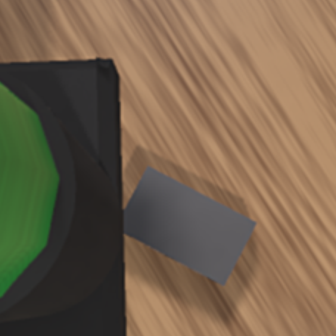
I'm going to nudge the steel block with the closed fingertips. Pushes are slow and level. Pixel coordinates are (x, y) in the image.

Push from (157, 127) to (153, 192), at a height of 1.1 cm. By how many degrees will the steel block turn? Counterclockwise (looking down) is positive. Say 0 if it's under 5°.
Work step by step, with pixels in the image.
In the image, it goes mostly down.
The center of mass is at (186, 227).
The push's line passes left of the center of mass.
Pushing down, left of the center of mass, turns it counterclockwise.
Answer: 16
